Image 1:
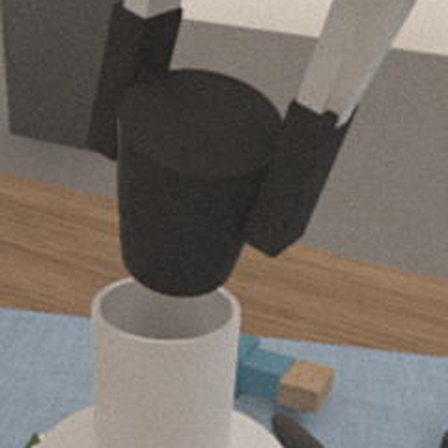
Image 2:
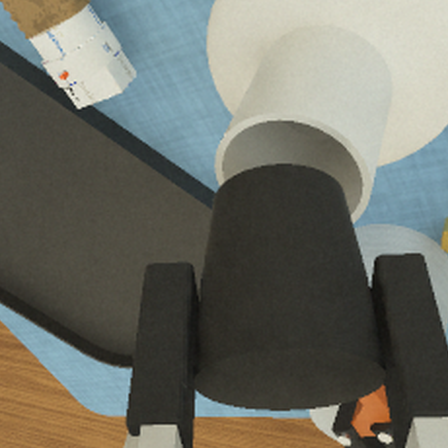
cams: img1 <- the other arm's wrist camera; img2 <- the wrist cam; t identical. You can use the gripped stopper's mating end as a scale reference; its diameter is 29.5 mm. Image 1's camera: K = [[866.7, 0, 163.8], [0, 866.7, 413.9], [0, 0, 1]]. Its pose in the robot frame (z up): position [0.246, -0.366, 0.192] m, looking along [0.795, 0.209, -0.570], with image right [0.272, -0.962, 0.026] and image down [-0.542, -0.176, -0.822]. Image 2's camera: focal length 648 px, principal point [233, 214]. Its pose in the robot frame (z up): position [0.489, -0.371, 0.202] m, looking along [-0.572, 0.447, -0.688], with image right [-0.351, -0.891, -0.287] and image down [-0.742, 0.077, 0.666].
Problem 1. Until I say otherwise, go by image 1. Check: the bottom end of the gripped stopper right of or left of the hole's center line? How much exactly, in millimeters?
Right, 2.2 mm

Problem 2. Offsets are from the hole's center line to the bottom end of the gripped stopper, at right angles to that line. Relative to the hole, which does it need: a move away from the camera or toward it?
toward

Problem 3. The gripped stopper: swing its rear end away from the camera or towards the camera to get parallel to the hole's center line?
Away

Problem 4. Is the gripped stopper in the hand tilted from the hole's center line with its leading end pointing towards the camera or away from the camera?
Away

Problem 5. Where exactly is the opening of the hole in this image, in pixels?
[166, 306]

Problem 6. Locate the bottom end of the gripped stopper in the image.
[178, 254]

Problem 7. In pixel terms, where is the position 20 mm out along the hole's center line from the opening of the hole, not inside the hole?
[168, 222]

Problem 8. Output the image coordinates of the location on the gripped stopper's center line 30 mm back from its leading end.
[198, 143]

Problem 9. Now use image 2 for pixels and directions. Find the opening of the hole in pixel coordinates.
[290, 180]

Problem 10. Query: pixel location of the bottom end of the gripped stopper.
[278, 203]

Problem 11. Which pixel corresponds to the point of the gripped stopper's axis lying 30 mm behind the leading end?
[287, 352]

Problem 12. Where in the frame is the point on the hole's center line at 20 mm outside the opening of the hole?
[266, 247]

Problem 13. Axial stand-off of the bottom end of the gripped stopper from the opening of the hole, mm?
11.4 mm

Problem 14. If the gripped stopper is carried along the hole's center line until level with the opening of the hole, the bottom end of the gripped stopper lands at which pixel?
[292, 166]

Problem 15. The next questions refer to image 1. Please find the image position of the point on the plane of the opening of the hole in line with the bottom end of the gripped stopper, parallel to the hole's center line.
[176, 301]

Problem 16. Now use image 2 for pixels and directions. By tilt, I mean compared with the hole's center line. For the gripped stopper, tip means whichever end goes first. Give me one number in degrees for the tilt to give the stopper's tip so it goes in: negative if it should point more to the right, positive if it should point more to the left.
-19°

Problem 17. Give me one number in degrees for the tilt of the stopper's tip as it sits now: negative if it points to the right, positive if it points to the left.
+19°

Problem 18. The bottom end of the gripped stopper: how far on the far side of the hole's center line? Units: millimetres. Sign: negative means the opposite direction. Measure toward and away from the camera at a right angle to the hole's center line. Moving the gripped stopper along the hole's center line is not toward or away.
-3.6

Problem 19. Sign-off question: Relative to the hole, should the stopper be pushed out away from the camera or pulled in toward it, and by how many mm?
Out away from the camera, 3.6 mm
